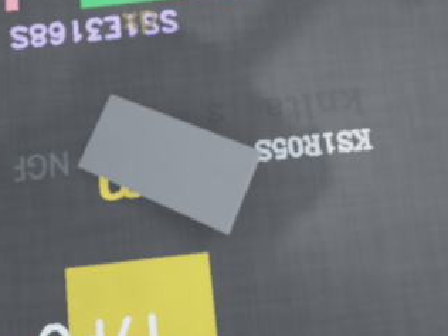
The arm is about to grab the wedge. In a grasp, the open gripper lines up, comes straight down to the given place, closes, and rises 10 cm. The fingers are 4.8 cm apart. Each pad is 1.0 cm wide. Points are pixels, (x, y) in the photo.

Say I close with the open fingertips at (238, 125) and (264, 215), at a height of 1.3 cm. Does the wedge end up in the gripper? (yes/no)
no
